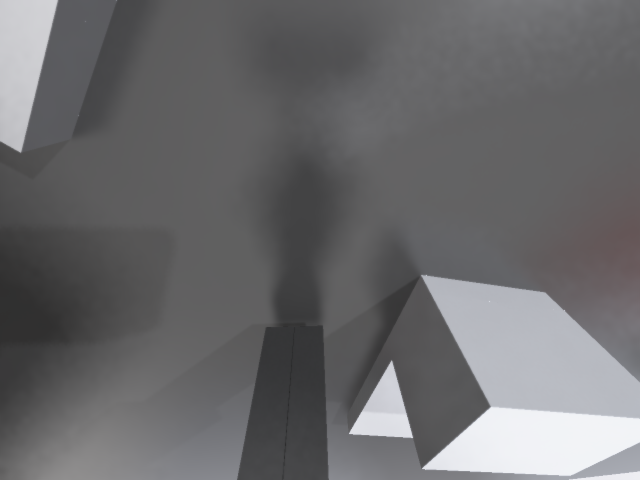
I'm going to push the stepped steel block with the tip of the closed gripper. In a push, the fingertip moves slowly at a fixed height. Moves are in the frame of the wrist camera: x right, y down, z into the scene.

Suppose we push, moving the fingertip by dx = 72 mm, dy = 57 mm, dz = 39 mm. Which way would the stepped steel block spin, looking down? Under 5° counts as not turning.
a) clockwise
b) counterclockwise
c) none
b
